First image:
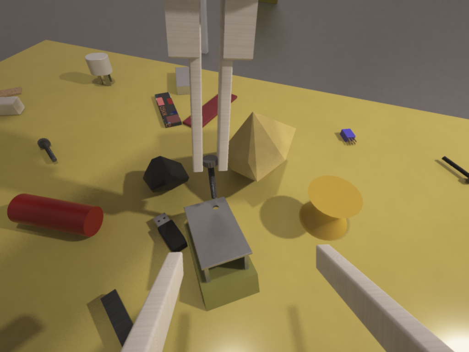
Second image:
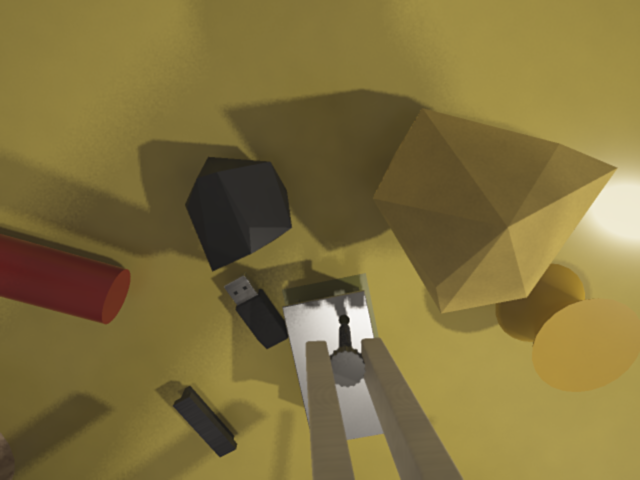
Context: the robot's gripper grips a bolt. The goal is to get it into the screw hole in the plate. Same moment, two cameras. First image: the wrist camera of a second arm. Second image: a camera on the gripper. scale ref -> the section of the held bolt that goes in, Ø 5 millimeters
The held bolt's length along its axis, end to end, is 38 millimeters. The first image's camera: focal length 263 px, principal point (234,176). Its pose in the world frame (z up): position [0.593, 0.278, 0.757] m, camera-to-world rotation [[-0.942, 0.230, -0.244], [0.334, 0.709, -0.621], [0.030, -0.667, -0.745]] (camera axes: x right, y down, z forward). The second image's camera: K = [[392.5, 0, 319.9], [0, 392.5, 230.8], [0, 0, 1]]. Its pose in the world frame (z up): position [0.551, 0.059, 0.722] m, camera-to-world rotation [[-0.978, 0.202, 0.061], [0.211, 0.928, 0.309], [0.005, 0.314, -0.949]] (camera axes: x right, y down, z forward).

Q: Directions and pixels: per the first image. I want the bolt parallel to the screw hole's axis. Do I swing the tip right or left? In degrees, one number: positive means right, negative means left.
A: -0.1
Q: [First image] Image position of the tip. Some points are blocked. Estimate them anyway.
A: (214,197)
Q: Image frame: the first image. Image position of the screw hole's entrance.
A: (215,207)
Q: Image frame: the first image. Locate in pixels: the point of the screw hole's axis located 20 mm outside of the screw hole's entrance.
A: (213,189)
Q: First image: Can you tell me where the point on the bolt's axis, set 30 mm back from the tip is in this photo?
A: (210,167)
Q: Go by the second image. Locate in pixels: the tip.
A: (344,328)
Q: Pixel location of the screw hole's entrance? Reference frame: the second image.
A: (344,320)
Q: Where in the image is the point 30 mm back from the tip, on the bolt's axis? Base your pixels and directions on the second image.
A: (346,359)
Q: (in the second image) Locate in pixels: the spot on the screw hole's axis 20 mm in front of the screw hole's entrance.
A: (345,336)
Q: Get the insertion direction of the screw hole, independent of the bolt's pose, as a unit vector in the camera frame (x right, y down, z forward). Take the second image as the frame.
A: [0.04, -0.09, 0.99]
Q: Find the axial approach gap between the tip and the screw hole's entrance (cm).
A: 1.12 cm
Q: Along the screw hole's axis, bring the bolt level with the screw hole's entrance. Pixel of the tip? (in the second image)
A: (344,320)
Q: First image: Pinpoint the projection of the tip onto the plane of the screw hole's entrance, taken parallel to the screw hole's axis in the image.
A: (215,207)
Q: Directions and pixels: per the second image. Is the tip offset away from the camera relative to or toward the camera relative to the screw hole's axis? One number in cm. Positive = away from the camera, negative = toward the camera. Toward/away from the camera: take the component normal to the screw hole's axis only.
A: 0.00
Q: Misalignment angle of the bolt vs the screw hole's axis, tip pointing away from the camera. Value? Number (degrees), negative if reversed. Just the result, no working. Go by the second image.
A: 0.0
